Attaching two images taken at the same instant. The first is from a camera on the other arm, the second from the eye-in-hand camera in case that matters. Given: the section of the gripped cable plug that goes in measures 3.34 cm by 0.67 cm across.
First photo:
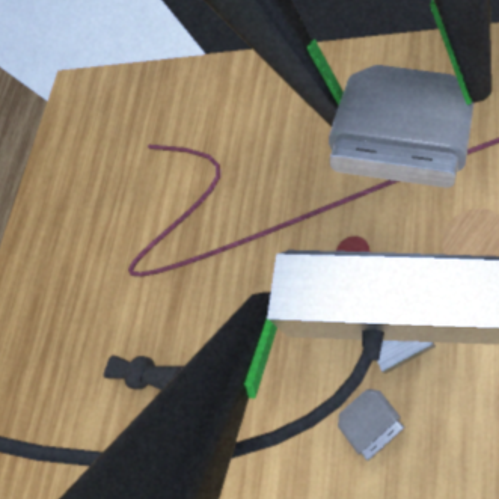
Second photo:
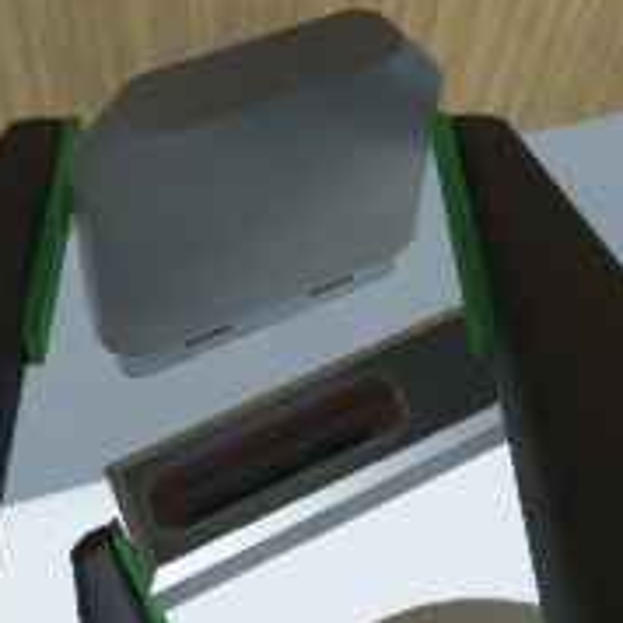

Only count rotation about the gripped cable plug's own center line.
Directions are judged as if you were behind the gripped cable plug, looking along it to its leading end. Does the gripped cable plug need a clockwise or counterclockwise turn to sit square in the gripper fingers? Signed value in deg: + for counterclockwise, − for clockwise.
-26
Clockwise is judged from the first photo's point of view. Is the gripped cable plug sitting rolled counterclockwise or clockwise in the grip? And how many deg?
clockwise, 26°
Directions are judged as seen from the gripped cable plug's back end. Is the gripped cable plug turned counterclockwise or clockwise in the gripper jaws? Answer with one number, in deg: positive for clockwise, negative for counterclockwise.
-26
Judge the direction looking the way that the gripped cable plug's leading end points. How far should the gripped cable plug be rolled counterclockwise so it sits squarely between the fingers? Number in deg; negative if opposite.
-26
